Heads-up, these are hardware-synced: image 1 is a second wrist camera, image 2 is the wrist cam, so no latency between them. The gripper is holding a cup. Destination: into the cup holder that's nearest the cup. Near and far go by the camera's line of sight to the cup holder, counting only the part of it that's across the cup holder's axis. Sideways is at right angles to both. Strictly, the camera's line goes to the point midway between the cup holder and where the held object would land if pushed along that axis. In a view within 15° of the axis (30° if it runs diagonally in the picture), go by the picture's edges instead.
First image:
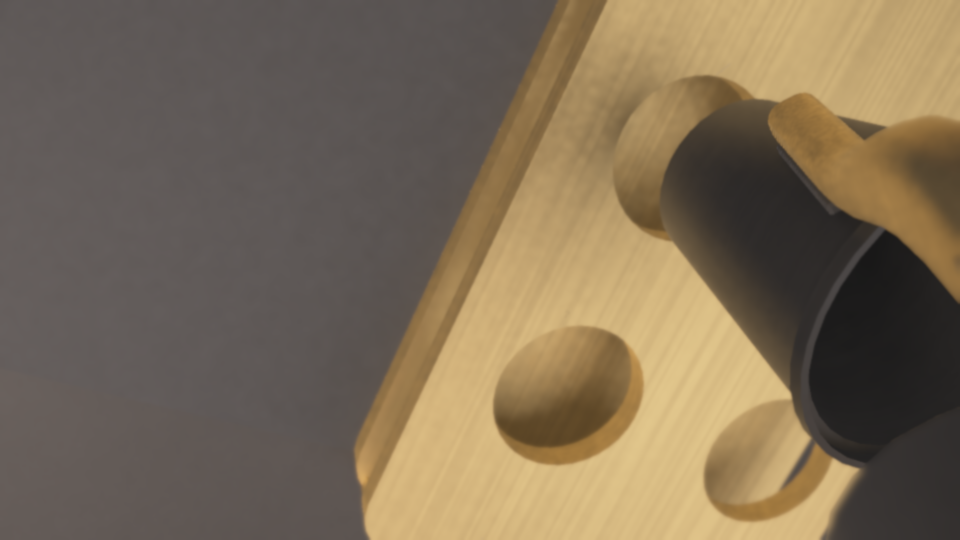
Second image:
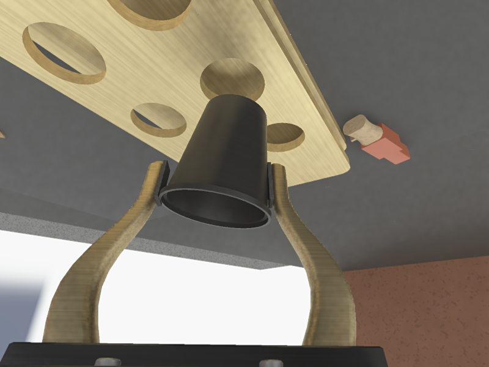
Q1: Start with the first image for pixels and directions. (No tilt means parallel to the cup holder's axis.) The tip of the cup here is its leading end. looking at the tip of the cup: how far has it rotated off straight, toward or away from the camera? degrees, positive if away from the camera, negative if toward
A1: -9°

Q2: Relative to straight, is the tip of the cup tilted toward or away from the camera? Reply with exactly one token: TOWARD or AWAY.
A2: TOWARD

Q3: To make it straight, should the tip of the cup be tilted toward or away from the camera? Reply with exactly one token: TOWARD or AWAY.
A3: AWAY

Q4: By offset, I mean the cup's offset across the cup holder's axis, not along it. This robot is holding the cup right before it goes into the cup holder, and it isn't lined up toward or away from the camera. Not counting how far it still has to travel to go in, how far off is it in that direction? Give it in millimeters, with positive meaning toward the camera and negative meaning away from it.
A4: +2.5 mm

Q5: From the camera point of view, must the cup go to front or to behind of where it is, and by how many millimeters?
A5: To behind, 2.5 mm

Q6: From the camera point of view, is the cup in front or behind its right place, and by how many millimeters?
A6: In front, 2.5 mm

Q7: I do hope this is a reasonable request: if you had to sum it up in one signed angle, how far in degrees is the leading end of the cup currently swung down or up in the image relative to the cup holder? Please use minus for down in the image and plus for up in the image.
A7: +3°
